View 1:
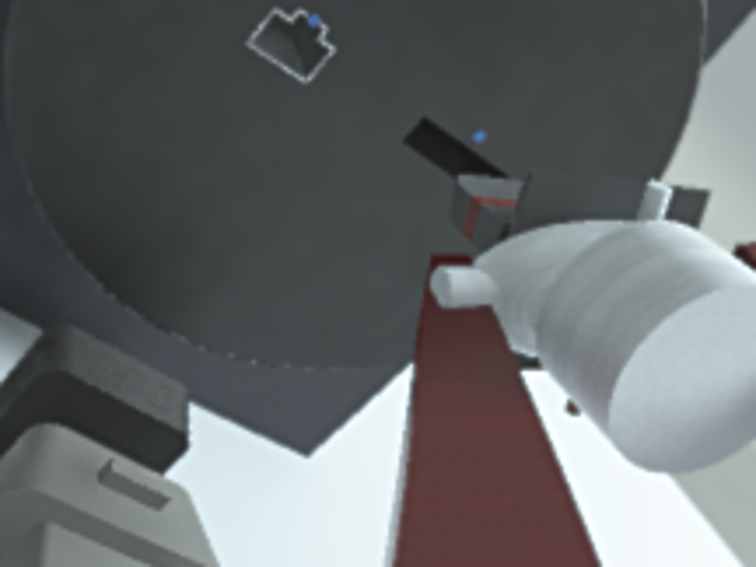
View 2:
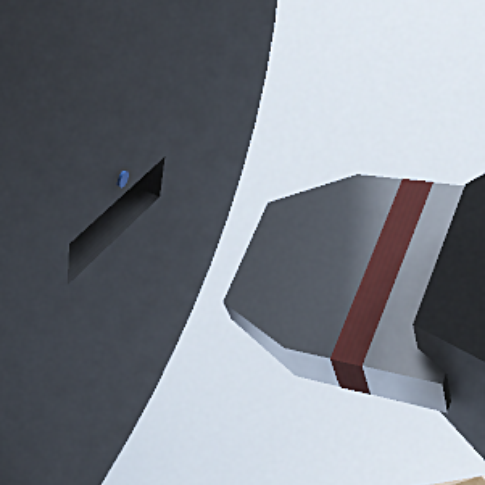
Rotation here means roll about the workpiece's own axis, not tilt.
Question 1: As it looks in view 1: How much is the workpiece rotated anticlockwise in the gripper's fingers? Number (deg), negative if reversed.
-10
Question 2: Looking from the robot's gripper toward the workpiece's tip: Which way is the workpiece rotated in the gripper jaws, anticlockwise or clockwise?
clockwise
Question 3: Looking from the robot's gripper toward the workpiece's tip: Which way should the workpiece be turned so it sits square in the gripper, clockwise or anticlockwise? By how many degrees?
anticlockwise, 10°
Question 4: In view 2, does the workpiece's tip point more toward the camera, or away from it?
away
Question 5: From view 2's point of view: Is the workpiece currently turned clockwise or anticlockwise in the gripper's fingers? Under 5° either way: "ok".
clockwise
